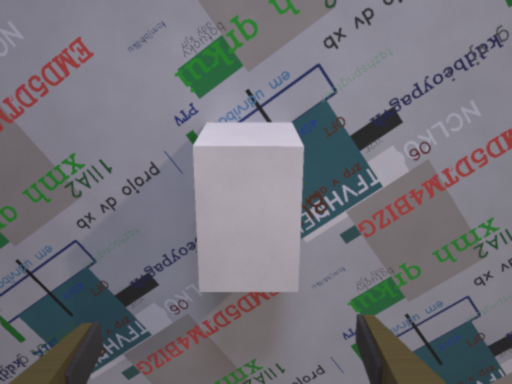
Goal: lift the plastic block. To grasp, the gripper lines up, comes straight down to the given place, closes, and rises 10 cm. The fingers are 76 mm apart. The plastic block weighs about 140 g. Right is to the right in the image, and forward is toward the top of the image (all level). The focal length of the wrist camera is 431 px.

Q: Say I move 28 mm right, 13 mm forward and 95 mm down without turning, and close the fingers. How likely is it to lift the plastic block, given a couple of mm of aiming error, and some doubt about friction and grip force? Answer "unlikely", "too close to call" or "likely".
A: unlikely

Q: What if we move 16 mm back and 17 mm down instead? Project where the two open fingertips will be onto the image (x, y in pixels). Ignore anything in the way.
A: [123, 342] and [341, 336]

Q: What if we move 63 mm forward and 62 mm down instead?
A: [136, 96] and [331, 90]

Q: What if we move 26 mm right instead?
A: [188, 333] and [442, 326]

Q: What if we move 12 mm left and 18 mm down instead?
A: [85, 300] and [309, 294]

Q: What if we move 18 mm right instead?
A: [162, 334] and [416, 326]

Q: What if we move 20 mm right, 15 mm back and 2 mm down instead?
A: [173, 369] and [414, 362]
